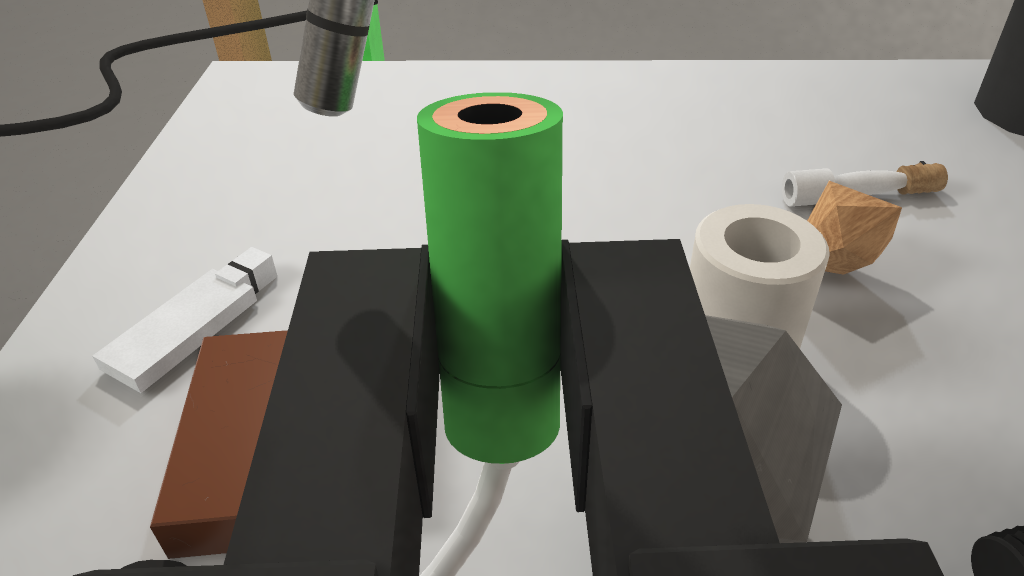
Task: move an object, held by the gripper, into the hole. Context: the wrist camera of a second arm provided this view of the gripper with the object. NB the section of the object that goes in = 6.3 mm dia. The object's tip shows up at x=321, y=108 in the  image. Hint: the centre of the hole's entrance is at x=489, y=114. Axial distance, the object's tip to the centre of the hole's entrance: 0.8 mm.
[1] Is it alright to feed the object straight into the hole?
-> No. Swing the object's rear end 18 degrees left, pivoting on its leading end. Shift the object 18 mm right and 3 mm closer to the camera. Then slide it straight in.
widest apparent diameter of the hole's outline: 65 px
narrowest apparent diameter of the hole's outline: 21 px
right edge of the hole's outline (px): x=521, y=111
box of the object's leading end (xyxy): [301, 100, 342, 116]
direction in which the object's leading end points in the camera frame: [-0.28, 0.85, 0.44]
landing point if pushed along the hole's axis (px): x=323, y=116
